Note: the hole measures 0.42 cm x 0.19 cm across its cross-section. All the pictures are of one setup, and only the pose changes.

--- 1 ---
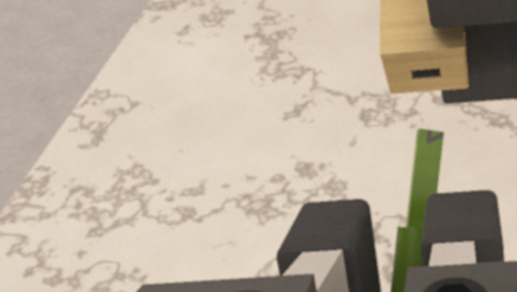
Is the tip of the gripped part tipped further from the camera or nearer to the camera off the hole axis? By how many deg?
Nearer, 24°

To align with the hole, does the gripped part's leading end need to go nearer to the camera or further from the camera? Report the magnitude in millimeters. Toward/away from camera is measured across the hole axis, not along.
Nearer, 3.0 mm
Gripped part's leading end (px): (430, 130)
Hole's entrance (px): (426, 73)
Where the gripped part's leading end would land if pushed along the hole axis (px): (428, 85)

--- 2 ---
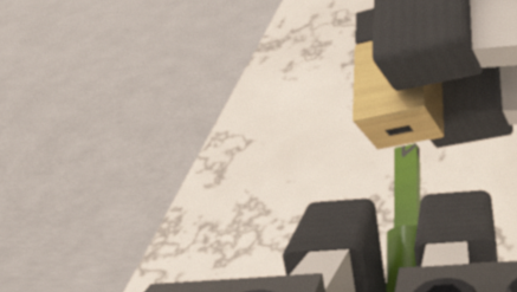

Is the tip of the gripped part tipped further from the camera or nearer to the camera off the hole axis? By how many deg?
0°

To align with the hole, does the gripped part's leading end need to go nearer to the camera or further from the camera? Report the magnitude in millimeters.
Further, 1.8 mm
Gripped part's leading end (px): (407, 147)
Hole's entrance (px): (399, 130)
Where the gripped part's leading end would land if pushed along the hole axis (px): (406, 125)

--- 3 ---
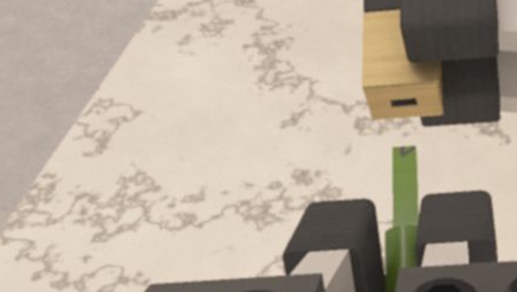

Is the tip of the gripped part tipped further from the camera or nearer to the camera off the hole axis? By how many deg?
0°

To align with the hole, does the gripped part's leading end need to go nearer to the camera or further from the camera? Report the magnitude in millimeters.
0.0 mm
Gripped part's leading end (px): (404, 148)
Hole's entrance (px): (403, 102)
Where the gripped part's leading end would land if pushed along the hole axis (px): (403, 102)

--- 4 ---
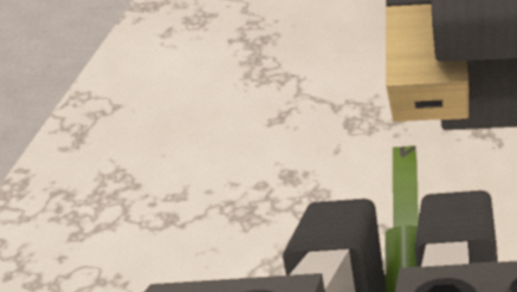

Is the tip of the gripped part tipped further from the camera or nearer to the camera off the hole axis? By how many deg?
0°

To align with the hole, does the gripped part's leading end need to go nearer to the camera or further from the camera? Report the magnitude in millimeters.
Nearer, 6.6 mm
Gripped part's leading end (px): (404, 148)
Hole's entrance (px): (428, 104)
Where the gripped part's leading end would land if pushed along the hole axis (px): (404, 126)
